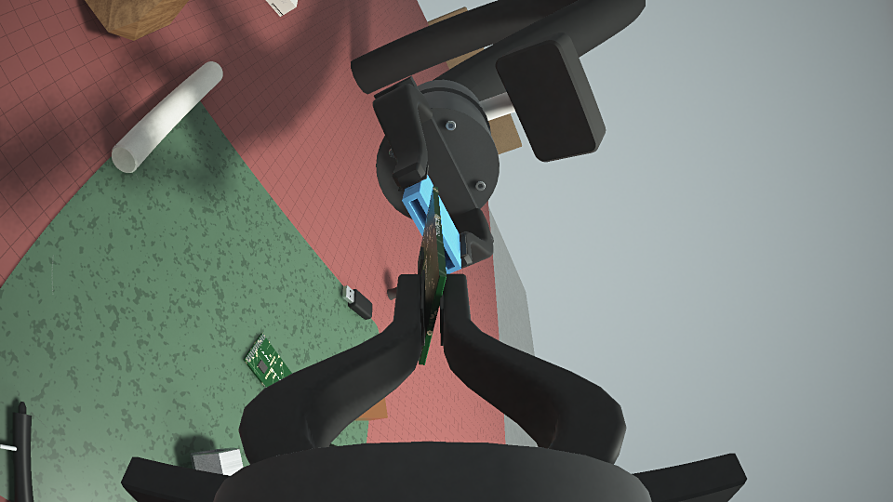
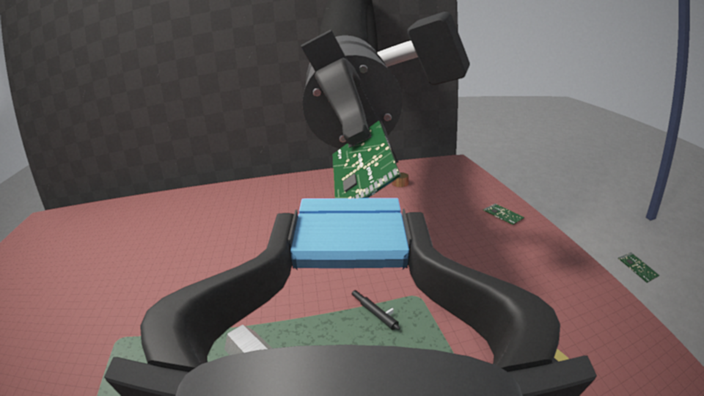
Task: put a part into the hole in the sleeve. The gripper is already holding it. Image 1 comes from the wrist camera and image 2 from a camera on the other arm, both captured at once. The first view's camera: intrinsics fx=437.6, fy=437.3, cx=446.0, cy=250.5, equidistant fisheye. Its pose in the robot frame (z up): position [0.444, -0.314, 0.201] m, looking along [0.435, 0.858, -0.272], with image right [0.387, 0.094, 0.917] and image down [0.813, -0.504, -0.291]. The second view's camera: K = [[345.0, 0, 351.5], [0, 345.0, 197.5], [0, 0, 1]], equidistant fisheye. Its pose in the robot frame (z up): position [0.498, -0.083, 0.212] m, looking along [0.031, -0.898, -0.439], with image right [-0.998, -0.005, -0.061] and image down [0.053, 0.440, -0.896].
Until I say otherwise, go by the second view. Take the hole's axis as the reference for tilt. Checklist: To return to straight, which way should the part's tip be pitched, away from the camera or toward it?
The tip should be pitched 2° toward the camera.

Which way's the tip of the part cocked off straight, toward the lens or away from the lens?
Away

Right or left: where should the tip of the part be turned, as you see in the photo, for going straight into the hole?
left

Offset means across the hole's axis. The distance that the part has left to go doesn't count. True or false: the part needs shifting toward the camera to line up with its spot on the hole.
False

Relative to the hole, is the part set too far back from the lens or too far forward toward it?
Too far forward toward the lens, 1.1 mm.

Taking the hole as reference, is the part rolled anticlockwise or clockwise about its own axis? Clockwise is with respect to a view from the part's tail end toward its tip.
clockwise

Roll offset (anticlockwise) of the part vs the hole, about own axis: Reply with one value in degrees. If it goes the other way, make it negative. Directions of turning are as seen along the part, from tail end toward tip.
-37

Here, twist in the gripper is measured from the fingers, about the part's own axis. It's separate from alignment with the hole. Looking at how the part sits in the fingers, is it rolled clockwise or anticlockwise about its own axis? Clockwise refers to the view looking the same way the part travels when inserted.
clockwise
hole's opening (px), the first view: (432,235)
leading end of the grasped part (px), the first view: (427,224)
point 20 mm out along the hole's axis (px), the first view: (430,265)
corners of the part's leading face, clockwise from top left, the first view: (432,185), (437,186), (422,260), (418,259)
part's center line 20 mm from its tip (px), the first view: (428,257)
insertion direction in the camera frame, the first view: [0.00, -0.47, 0.88]
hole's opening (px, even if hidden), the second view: (350,206)
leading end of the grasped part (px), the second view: (367,196)
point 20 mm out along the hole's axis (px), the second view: (350,178)
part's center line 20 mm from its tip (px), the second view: (362,168)
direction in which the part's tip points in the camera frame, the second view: [0.07, 0.55, -0.83]
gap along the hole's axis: 4.3 mm
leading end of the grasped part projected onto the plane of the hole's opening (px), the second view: (368,203)
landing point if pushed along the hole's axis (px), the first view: (427,219)

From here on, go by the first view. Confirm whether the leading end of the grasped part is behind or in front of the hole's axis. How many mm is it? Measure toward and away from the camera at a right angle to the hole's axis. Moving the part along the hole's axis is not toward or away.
5.8 mm in front

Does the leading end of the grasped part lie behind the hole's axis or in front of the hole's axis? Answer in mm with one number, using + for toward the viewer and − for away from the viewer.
5.8
